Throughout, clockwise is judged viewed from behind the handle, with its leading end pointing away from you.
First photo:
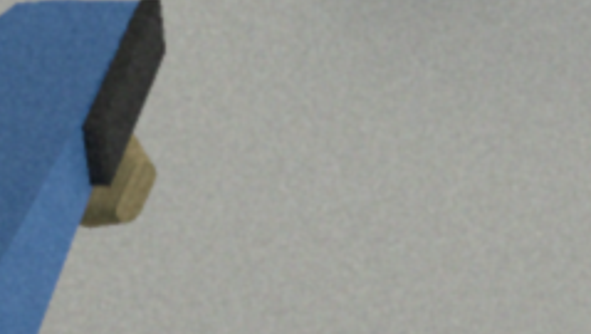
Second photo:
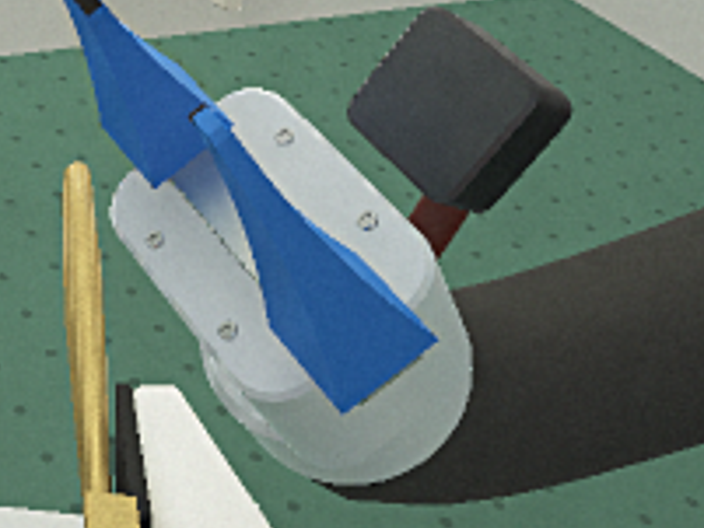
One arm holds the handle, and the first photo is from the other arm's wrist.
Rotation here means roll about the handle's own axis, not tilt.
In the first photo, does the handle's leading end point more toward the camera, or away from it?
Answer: toward
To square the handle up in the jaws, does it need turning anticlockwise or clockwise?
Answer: anticlockwise
